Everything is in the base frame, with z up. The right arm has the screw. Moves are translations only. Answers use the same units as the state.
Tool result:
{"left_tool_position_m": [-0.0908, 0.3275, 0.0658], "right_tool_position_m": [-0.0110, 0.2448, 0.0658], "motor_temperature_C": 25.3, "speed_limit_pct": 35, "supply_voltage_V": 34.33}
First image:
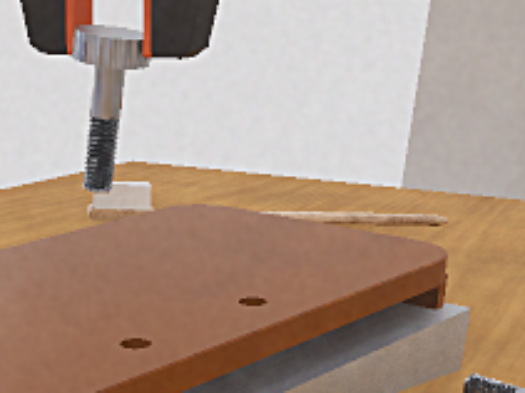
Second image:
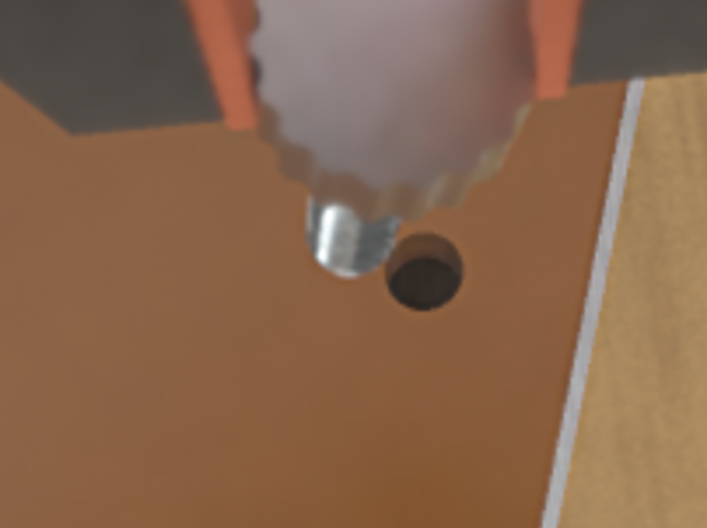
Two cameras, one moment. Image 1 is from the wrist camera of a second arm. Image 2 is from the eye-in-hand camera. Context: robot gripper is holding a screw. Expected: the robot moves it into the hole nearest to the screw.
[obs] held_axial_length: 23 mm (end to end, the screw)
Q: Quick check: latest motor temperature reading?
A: 25.3 C

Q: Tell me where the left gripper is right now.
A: [-0.0908, 0.3275, 0.0658]
